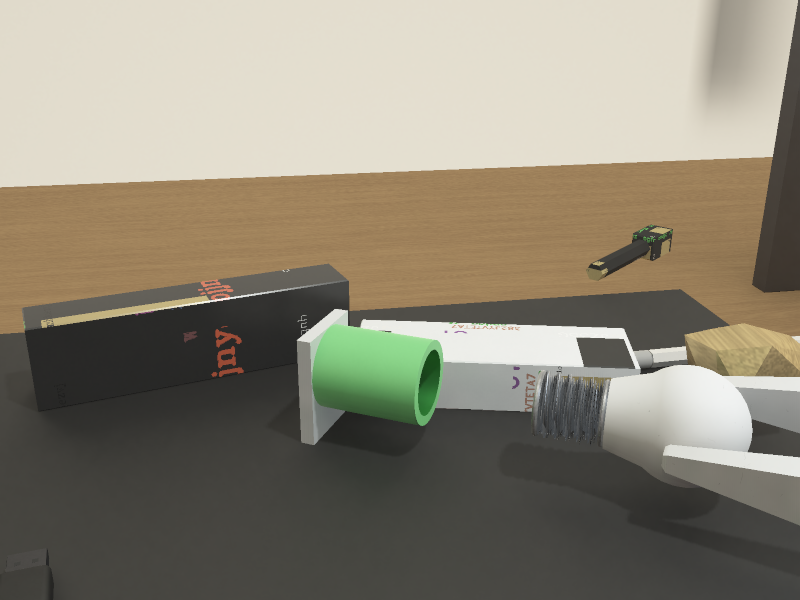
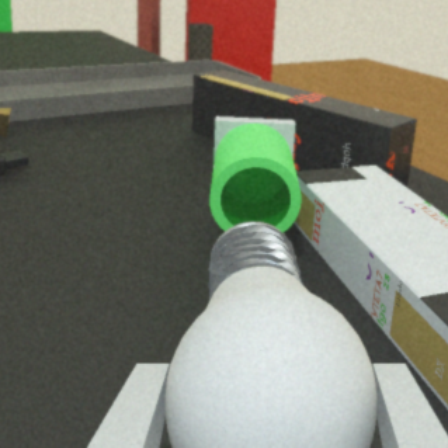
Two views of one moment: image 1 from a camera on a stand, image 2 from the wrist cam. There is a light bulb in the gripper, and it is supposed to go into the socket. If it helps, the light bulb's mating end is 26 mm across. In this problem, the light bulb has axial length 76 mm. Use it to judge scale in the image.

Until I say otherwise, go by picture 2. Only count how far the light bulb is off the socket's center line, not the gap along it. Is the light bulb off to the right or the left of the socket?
It's off to the left.
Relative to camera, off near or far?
Near
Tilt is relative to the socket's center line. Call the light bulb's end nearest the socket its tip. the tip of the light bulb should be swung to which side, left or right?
right
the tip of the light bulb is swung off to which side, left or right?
left
